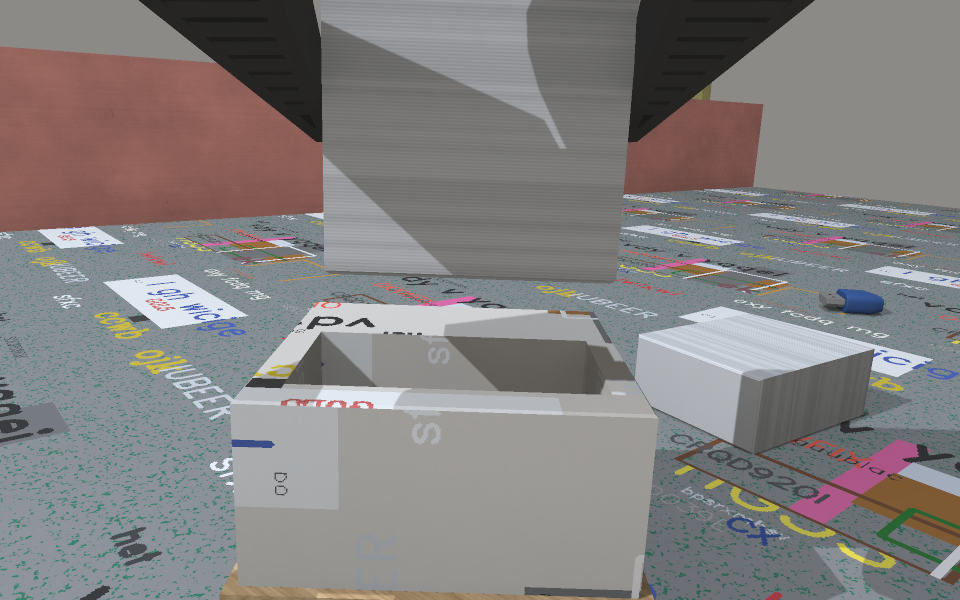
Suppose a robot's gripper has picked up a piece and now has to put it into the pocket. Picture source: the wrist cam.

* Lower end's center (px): (470,265)
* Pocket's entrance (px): (451,360)
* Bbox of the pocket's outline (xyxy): [283, 331, 612, 395]
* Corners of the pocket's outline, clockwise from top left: (321,331), (586,340), (612,395), (283,383)
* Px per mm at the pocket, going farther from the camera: 1.8
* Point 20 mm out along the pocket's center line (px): (454,253)
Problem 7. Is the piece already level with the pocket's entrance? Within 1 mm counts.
No
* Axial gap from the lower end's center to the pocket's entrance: 17.8 mm
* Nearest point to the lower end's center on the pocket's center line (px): (454,265)
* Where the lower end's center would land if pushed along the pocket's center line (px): (467,359)
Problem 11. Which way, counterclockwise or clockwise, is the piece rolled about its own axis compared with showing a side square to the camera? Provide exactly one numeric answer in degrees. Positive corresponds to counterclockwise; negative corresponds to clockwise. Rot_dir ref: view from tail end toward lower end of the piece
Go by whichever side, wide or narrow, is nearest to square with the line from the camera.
0
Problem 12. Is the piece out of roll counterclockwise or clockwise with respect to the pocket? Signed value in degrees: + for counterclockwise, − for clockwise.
0
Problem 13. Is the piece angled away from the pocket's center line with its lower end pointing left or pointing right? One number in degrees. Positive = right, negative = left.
0
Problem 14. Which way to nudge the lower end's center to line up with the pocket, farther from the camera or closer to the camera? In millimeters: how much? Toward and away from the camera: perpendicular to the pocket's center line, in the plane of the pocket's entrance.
Closer, 0.7 mm
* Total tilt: 0 degrees
